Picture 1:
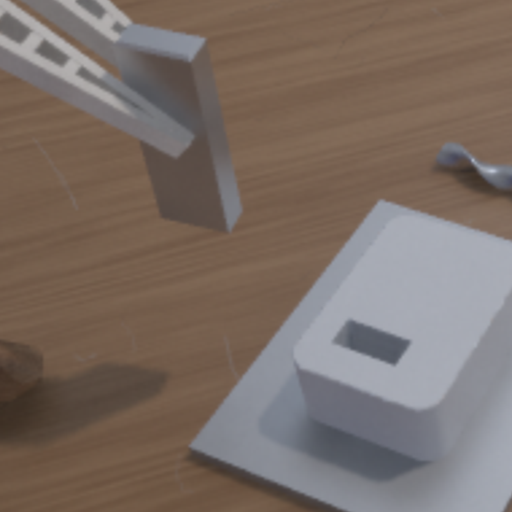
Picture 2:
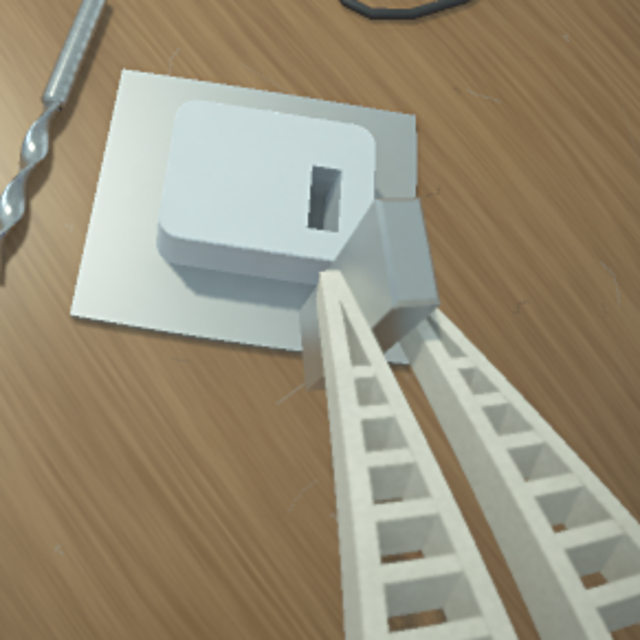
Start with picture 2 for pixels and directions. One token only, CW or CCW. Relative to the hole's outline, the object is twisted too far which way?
CCW
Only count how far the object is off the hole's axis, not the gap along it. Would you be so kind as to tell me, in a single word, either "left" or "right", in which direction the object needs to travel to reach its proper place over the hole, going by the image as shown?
right
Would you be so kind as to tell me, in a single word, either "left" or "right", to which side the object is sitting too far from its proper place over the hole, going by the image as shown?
left
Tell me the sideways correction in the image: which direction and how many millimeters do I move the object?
Right, 9 mm
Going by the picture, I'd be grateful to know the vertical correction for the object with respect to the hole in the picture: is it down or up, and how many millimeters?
Up, 37 mm
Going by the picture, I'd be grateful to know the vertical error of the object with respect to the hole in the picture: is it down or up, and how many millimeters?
Down, 37 mm
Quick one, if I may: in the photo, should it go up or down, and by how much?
Up, 37 mm
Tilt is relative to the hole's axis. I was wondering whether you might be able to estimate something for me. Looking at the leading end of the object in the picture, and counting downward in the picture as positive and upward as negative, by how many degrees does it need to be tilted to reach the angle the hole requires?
-5°
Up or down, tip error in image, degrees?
Down 5°
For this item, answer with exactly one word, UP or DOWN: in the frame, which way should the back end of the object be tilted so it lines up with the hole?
DOWN
